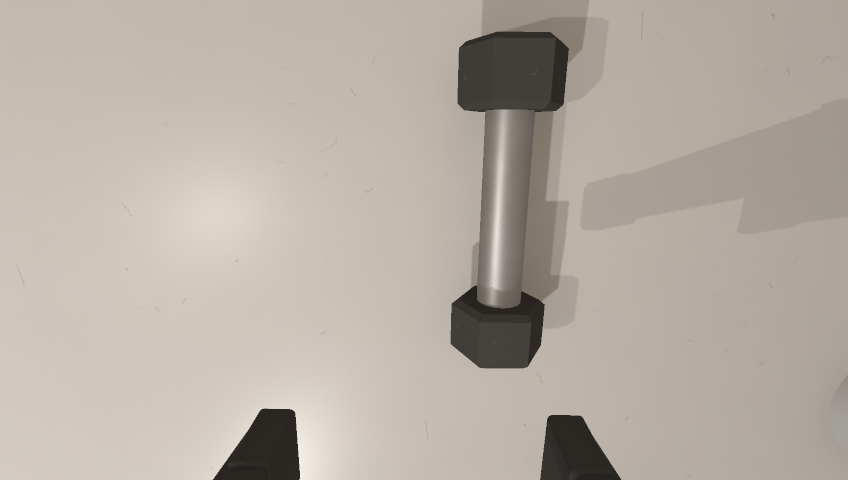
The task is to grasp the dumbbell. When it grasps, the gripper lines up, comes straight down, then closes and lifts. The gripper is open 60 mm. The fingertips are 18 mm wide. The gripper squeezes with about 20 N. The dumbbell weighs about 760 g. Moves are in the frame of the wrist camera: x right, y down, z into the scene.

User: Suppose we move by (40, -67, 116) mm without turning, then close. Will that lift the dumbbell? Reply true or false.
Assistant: true
